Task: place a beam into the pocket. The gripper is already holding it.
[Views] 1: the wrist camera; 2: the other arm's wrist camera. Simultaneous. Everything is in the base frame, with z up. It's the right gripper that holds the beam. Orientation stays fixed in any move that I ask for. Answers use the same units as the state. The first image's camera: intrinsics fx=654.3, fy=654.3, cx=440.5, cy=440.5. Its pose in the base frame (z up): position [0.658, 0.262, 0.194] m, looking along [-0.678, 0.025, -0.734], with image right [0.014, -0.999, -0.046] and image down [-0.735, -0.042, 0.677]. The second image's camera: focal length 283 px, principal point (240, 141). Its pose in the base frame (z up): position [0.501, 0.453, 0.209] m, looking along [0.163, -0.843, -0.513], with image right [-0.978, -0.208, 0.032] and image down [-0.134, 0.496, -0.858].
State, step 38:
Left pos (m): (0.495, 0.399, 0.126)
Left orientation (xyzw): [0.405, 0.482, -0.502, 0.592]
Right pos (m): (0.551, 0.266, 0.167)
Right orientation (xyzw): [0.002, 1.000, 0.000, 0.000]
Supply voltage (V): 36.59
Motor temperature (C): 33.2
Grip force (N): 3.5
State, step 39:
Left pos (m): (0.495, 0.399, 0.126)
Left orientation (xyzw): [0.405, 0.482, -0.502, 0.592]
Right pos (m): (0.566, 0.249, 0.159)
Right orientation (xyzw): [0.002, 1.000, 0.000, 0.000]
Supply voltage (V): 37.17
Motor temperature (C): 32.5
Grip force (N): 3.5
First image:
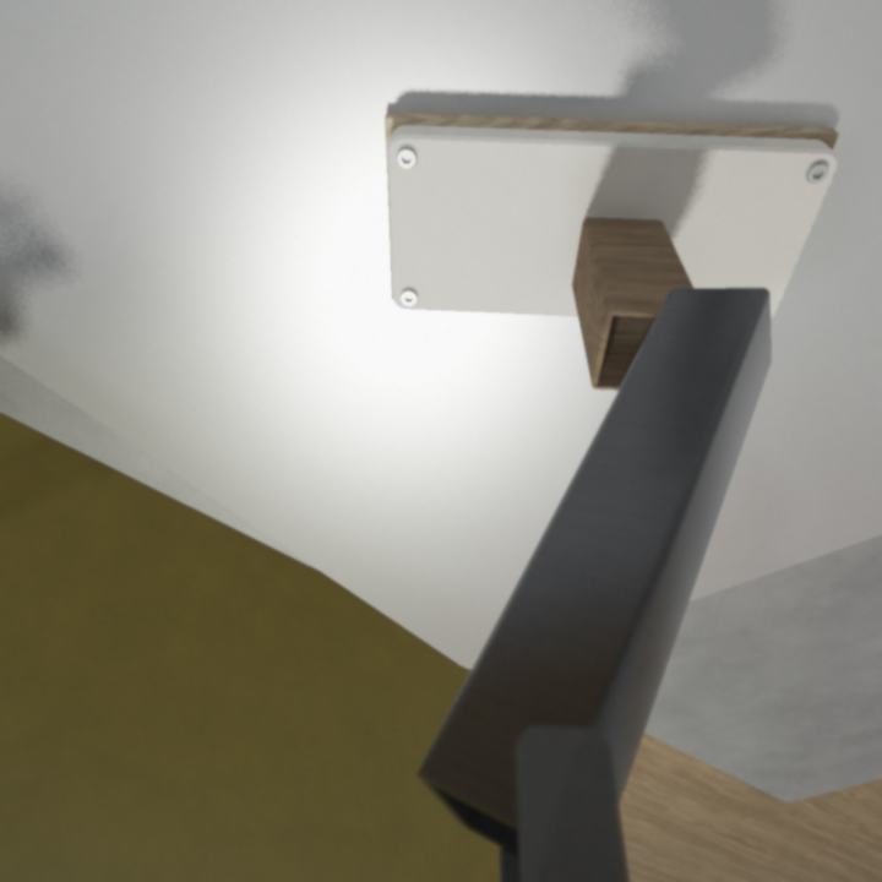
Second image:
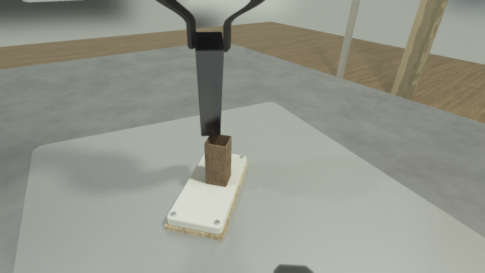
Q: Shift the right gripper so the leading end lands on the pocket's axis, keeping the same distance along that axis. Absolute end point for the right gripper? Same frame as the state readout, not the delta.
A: (0.554, 0.261, 0.159)
